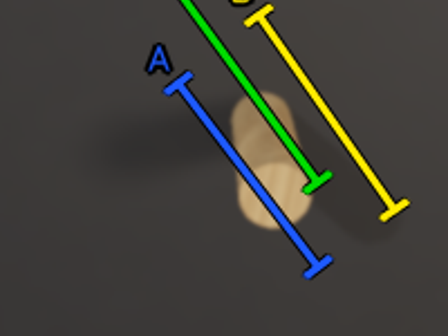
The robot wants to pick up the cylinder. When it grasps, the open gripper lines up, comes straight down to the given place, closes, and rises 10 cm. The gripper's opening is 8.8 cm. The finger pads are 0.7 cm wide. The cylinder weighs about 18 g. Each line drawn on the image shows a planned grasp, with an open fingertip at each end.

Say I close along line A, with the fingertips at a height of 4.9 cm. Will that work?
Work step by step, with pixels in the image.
Open fingertips: (178, 83) and (318, 267)
Way in: clear.
The fingers overlap it by 2.1 cm from their tips.
Width at the pads: 2.2 cm
Once gripped, the pads press on it about 10° from head-on.
Weight: about 18 g
Center of mass: (267, 154), 0.8 cm horizontally from the middle of where it's gripped
The pads can hold that.
Answer: Yes.
